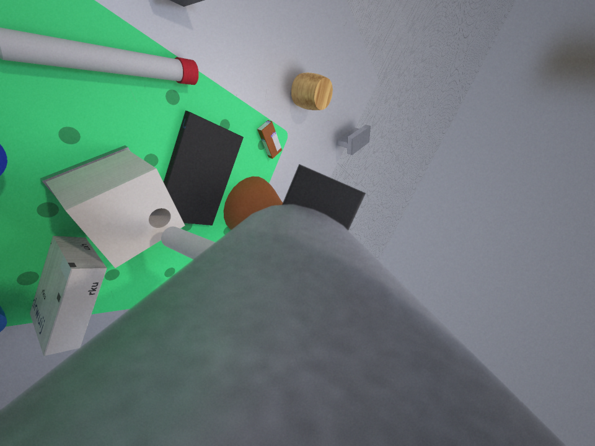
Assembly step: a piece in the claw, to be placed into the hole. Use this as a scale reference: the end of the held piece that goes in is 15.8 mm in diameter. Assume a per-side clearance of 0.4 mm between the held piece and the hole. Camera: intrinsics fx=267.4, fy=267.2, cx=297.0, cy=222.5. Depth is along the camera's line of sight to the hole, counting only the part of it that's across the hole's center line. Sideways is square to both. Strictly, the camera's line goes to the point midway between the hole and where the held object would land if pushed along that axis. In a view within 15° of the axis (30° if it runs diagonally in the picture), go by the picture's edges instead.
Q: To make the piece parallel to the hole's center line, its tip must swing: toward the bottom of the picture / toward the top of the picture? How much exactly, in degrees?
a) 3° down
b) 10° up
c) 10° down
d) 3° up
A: b
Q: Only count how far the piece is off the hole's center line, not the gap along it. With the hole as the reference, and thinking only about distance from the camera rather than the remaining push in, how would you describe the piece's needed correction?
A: Closer to the camera
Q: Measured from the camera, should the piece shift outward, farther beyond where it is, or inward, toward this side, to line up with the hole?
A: Inward
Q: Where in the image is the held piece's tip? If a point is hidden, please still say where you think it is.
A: [171, 236]
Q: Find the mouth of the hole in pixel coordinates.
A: [160, 218]
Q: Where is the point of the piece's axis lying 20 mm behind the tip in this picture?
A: [186, 243]
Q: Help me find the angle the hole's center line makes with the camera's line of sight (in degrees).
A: 34
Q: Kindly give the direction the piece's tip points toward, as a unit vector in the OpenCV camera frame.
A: [-0.80, -0.21, 0.56]
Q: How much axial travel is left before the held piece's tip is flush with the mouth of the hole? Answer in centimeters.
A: 1.92 cm
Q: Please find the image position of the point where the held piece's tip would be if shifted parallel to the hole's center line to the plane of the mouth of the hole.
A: [159, 225]
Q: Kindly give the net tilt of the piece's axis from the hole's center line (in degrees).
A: 12
